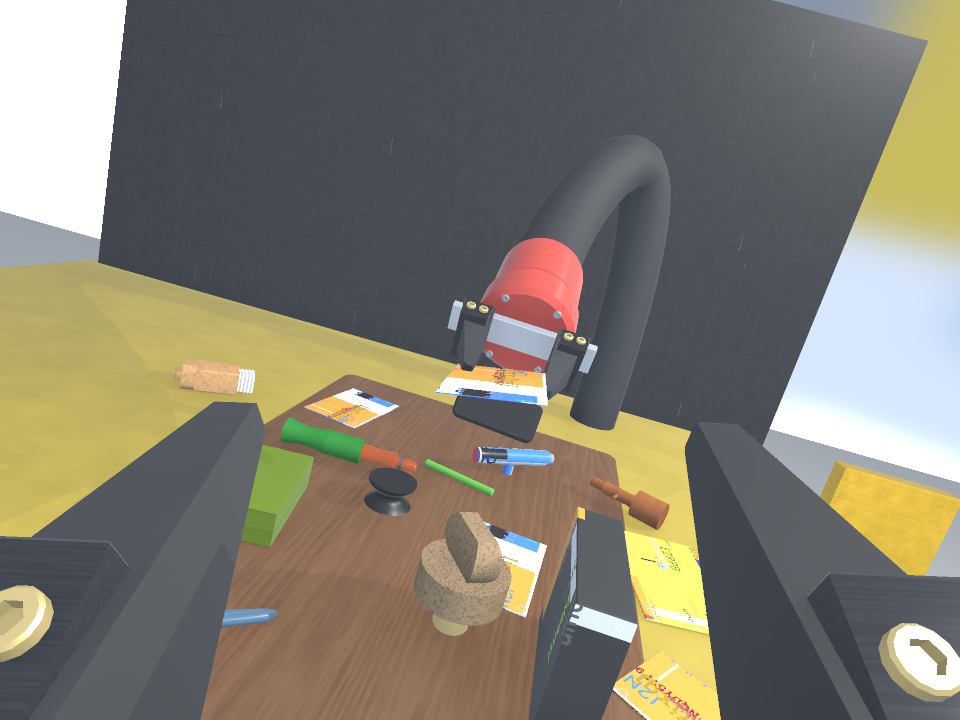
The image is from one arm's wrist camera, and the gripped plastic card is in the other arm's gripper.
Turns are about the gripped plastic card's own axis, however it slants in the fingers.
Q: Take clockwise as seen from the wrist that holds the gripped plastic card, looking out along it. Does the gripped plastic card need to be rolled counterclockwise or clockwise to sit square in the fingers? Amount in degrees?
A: Counterclockwise, 11.9°
